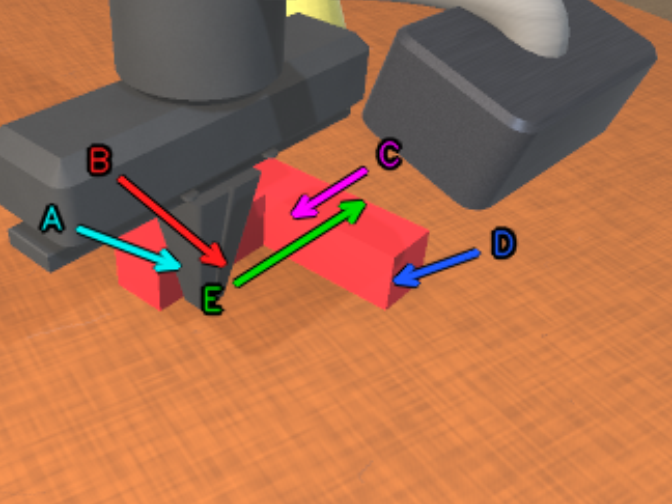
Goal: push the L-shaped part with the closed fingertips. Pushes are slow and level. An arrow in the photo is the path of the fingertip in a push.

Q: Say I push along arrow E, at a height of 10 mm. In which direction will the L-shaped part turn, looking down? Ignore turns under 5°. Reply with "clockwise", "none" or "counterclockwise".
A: counterclockwise
